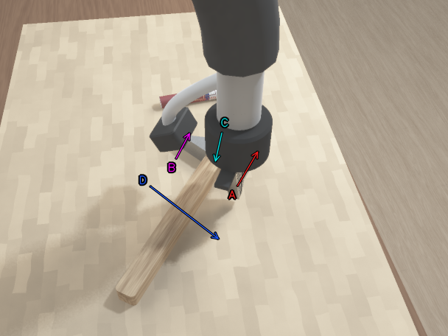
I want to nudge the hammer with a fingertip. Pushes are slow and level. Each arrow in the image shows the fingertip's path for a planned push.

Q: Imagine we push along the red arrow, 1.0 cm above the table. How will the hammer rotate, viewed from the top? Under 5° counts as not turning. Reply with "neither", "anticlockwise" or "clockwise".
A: anticlockwise
